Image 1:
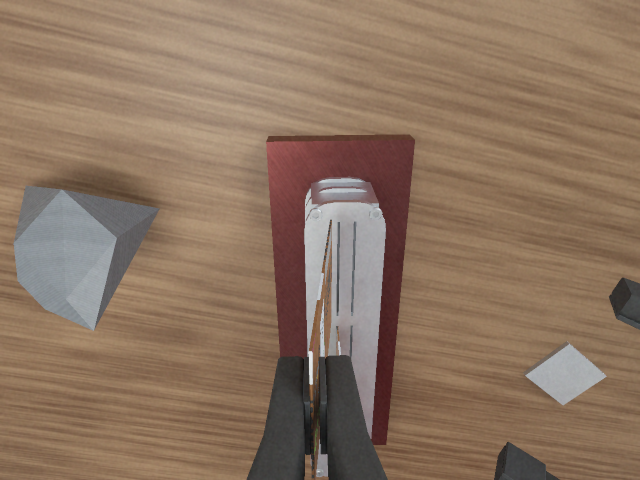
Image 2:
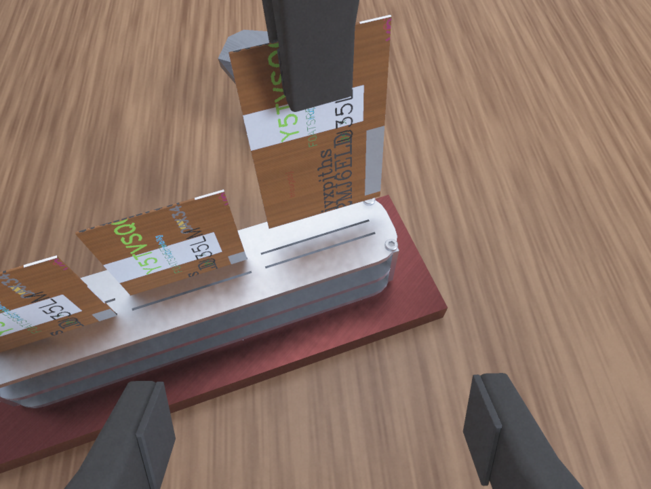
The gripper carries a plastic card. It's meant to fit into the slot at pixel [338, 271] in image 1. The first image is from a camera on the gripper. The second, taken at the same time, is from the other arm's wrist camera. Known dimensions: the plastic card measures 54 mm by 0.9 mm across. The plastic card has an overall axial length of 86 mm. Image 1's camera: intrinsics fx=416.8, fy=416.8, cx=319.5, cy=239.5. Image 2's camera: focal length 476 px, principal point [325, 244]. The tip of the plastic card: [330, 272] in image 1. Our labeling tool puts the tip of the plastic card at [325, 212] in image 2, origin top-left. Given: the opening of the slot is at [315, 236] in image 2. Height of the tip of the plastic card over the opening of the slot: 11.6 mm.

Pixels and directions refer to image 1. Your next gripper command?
Tilt the plastic card's back end 6° to the right, pivoting on its tip. Shift the plastic card 3.5 mm to the right and 6.9 mm away from the viewer. Then slide it straight in.
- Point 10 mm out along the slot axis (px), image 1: [339, 282]
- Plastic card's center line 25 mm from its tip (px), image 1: [327, 303]
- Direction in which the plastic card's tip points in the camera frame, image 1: [0.08, -0.43, 0.90]
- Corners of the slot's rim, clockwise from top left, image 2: [262, 252], [366, 219], [367, 221], [263, 254]
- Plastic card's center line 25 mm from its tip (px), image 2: [322, 172]
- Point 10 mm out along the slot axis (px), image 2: [315, 225]
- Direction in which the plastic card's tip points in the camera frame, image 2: [0.05, 0.60, 0.80]
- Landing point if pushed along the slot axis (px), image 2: [325, 225]
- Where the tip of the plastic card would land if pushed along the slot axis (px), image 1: [329, 260]
